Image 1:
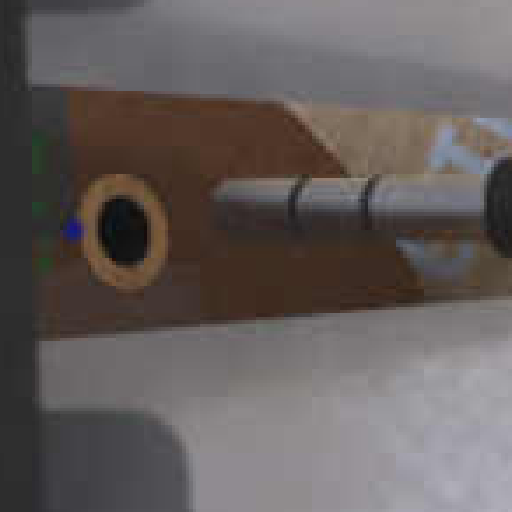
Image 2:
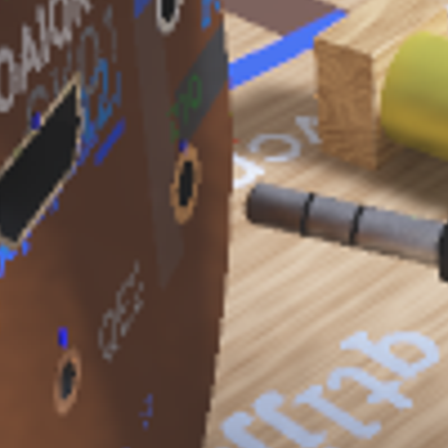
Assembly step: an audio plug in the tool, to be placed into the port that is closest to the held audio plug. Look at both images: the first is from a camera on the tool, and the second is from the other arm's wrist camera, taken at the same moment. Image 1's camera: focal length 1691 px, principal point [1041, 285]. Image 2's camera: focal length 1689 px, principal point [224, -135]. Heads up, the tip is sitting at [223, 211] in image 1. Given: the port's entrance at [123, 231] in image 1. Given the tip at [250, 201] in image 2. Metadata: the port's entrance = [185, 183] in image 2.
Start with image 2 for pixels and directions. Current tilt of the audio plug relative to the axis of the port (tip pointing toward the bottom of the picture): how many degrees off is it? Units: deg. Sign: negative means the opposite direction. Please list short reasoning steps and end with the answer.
Tip at [250, 201]
20 mm back along its center line: [380, 231]
If it were straight, that would be at [383, 217]
The difference has a component of 14.0 px toward the bottom of the picture
At about 7.15 px/mm, that's 14.0 / 7.15 = 2.0 mm
Its rear end leans asin(2.0 / 20) = 6° that way, so its tip points toward the top of the picture
Answer: -6
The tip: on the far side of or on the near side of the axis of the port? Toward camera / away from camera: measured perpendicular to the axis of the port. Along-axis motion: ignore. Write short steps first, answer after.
Image 2: tip at [250, 201], port at [185, 183]
Image 1: tip at [223, 211], port at [123, 231]
Let g be the gap along the axis, d the offset away from image 2's camera, and s the offset downward in image 2
s ≈ 1.5 mm
In image 2 it looks 9.7 mm out along the axis: 0.95 g + 0.32 d = 9.7
In image 1 it looks -1.0 mm across the axis (down is positive): -0.77 d + 0.64 s = -1.0
Solving: g = 9.4 mm, d = 2.5 mm
Answer: far side
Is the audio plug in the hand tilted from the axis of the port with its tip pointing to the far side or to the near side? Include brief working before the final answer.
If it were straight, the audio plug would be seen about 74° from end-on
It's seen about 72° from end-on
Its rear end leans 74 - 72 = 2° to the near side, so its tip points to the far side
Answer: far side
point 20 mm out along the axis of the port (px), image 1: [301, 212]
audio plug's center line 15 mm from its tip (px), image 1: [364, 209]
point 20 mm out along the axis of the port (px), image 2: [317, 199]
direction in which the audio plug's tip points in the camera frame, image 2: [-0.92, -0.14, 0.36]
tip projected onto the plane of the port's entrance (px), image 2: [189, 194]
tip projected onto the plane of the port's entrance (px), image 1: [143, 219]
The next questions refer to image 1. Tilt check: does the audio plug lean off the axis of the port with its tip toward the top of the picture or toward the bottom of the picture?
up
